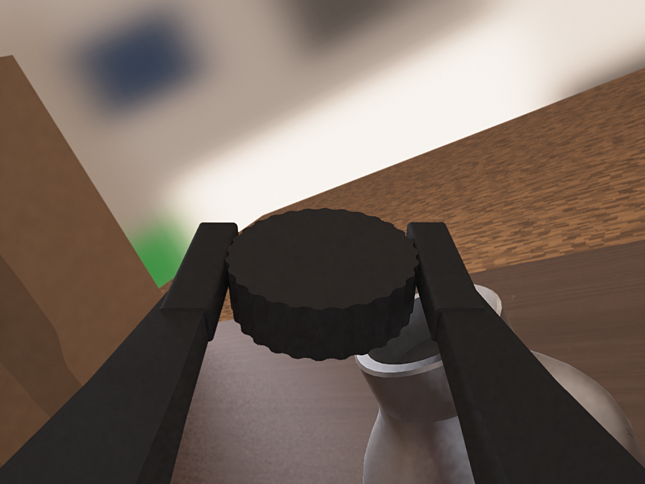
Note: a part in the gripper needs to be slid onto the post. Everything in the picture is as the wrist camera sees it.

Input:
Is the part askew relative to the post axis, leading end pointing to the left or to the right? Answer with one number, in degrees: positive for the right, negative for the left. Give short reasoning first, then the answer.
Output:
Leading end at [322, 296]
10 mm back along its center line: [322, 259]
If it were straight, that would be at [302, 259]
The difference has a component of 18.4 px to the right
At about 4.5 px/mm, that's 18.4 / 4.5 = 4.1 mm
Its back end leans asin(4.1 / 10) = 24° that way, so its leading end points to the left
Final answer: -24

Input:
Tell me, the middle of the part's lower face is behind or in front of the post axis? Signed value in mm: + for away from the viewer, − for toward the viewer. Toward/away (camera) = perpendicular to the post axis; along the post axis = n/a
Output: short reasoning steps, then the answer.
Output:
Leading end at [322, 296], post at [423, 323]
Gap along the axis ≈ 14.4 mm
Pushed straight on, it lands at [349, 347]
Its miss has a component of 11.8 px away from the viewer
Scale that way ≈ 1.99 px/mm
Offset = 11.8 / 1.99 = 5.9 mm
Final answer: 5.9

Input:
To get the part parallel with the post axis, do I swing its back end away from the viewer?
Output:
yes
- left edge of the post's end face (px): [357, 357]
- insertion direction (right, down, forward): [0.45, 0.86, 0.23]
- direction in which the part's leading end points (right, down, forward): [0.00, 0.86, 0.50]
